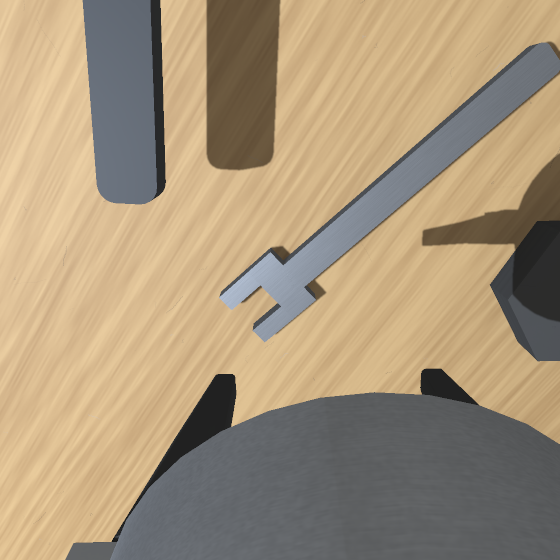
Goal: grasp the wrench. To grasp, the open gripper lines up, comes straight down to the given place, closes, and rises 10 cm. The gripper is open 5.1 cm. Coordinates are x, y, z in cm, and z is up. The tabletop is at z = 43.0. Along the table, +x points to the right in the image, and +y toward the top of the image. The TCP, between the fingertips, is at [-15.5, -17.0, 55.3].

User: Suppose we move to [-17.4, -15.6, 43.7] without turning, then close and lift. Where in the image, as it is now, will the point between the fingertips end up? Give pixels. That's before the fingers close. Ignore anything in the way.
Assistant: [271, 233]

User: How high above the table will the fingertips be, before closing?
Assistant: 0.7 cm

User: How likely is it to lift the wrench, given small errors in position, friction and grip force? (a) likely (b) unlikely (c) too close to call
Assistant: b
